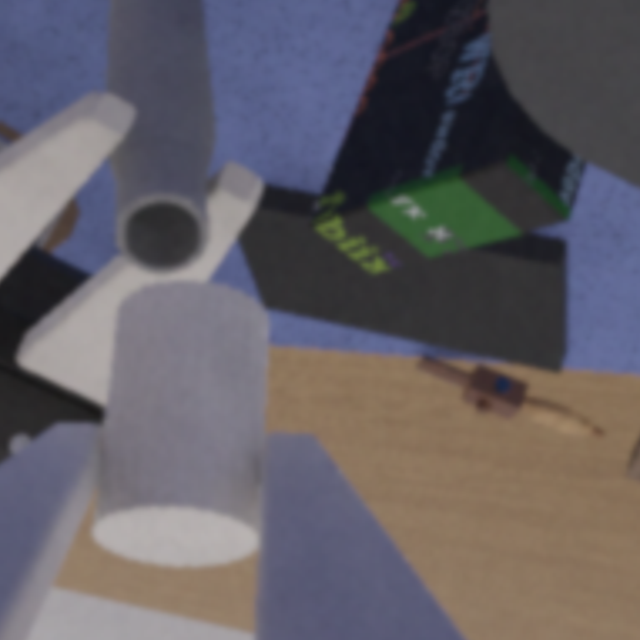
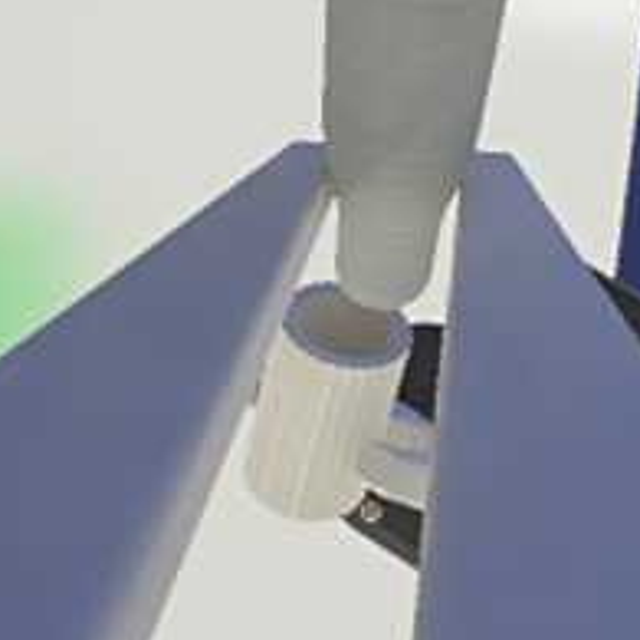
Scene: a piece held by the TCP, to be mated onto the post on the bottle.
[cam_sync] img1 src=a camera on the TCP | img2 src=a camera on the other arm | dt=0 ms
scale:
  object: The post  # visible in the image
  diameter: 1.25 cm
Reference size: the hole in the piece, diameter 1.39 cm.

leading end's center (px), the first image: [192, 319]
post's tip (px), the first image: [162, 235]
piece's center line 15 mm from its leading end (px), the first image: [184, 430]
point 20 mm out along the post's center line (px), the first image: [164, 320]
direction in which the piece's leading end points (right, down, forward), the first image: [0.04, -0.87, 0.49]
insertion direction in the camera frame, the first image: [-0.08, -0.57, 0.82]
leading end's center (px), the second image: [346, 323]
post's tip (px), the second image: [384, 266]
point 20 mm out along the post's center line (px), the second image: [375, 335]
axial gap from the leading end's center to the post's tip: 0.0163 m
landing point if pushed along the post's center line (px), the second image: [351, 265]
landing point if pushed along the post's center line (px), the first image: [188, 250]

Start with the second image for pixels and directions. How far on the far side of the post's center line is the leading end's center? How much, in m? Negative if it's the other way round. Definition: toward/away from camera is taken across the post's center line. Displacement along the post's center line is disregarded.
-0.0003

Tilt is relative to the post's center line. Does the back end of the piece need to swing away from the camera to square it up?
Yes

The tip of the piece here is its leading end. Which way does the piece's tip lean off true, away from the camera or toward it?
Away

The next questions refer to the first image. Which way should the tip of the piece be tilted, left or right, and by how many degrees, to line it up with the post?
Left, 6 degrees

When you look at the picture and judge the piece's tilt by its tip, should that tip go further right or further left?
The tip should go further left.
